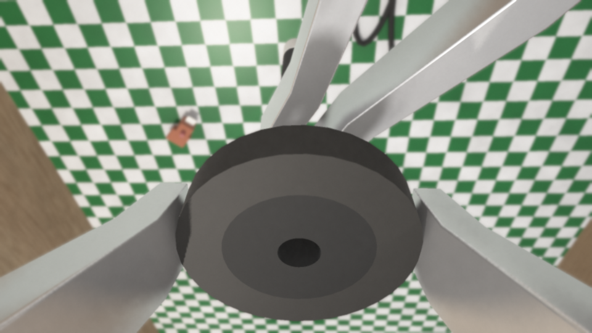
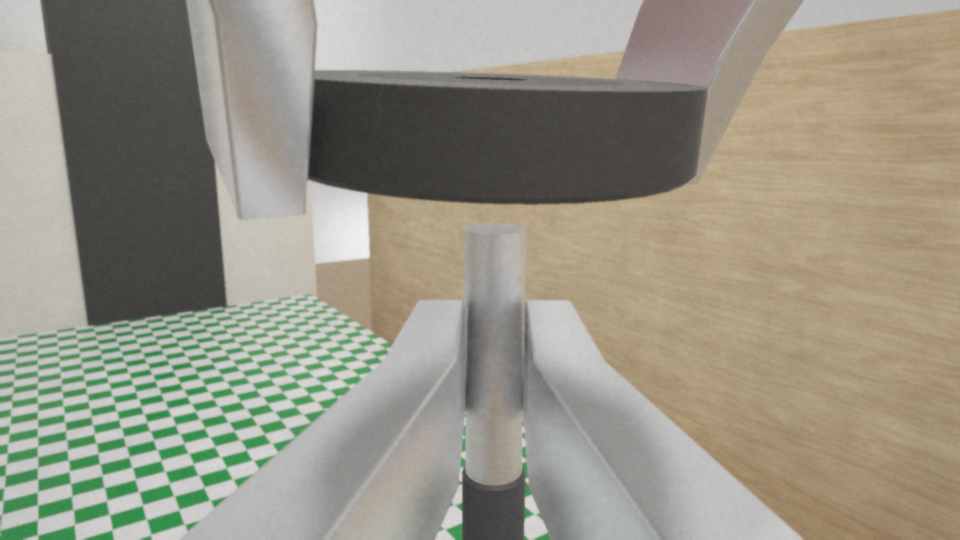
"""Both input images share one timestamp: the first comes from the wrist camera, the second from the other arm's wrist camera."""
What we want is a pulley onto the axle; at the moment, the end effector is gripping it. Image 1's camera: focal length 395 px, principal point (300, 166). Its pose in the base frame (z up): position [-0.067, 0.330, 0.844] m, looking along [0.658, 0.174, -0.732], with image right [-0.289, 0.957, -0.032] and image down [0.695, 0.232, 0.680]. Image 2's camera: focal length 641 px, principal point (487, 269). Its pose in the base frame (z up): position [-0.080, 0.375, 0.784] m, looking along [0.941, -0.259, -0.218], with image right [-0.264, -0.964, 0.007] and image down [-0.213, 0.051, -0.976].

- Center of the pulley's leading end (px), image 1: (299, 218)
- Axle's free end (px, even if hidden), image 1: (287, 197)
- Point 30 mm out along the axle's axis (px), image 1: (282, 294)
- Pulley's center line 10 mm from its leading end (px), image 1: (299, 248)
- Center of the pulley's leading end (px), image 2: (488, 161)
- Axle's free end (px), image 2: (495, 228)
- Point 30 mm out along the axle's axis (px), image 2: (496, 21)
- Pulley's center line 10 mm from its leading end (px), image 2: (490, 89)
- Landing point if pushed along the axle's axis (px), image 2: (488, 234)
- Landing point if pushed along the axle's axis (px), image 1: (300, 189)
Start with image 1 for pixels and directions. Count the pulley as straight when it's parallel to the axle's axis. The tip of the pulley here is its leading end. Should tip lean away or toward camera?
toward
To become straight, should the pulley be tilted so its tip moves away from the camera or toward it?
It should be tilted so its tip moves toward the camera.
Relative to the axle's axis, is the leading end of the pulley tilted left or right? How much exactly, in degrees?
0.7 deg left
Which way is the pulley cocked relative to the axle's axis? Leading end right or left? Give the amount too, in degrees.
0.7 deg left
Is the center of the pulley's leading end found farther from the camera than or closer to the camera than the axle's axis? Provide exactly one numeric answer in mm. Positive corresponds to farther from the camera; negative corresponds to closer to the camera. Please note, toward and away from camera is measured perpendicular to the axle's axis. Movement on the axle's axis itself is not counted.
-3.6
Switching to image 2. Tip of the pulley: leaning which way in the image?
Left
